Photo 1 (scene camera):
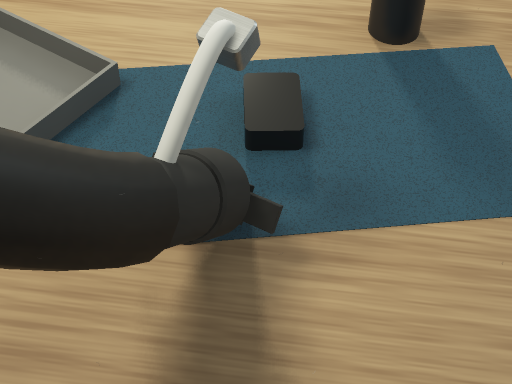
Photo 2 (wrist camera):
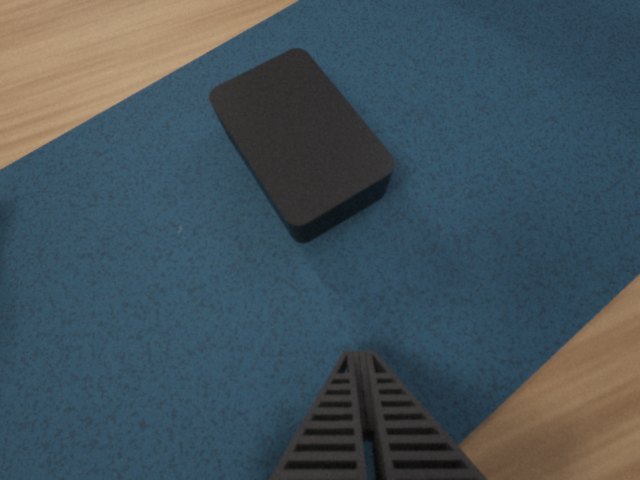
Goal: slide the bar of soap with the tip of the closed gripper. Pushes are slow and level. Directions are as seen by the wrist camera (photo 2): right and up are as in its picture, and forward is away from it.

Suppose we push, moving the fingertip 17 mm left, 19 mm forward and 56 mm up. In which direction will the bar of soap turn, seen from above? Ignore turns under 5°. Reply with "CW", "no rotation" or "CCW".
no rotation

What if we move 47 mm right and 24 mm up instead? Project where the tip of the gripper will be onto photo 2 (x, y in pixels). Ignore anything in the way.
(486, 290)
